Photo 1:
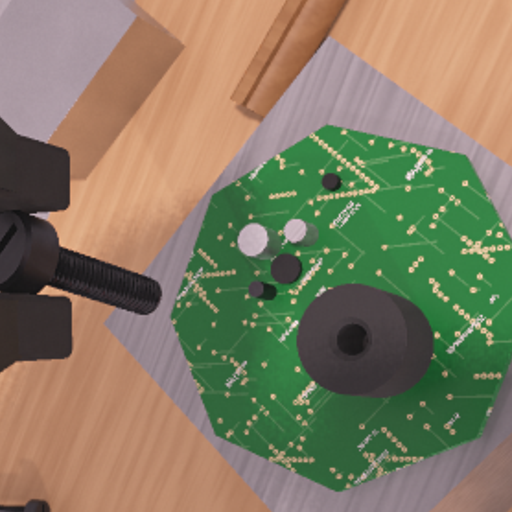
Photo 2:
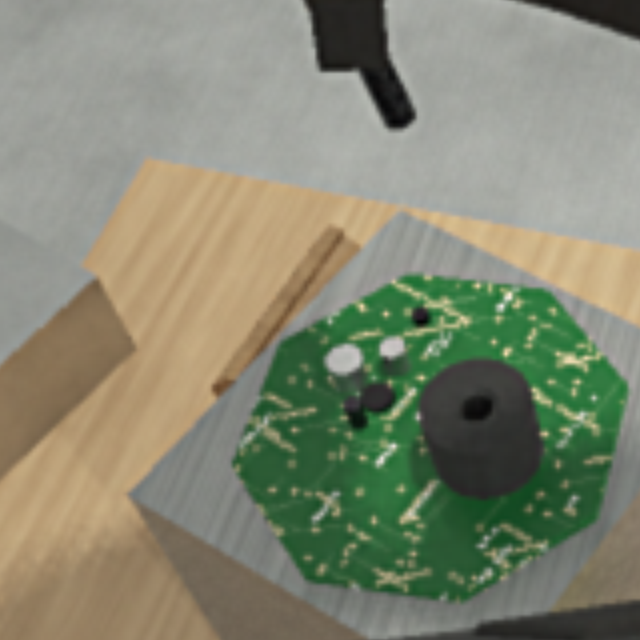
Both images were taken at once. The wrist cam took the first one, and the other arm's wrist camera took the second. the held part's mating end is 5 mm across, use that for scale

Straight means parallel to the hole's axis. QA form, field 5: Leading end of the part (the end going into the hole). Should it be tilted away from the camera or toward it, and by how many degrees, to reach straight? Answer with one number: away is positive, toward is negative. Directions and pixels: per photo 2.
8°
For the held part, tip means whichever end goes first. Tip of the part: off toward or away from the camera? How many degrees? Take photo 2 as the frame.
Toward, 8°
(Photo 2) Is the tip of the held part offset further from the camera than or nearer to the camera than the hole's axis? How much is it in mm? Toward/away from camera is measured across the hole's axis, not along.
0 mm
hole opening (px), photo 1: (350, 339)
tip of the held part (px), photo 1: (147, 297)
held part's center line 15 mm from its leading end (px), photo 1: (65, 269)
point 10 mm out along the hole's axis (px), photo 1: (329, 334)
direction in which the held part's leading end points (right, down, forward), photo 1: [0.74, 0.20, 0.64]
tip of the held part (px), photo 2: (400, 119)
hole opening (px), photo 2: (475, 404)
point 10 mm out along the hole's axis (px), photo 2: (466, 372)
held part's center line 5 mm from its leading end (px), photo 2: (387, 92)
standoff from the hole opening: 72 mm
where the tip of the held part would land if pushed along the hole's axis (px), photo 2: (479, 404)
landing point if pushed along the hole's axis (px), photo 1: (353, 339)
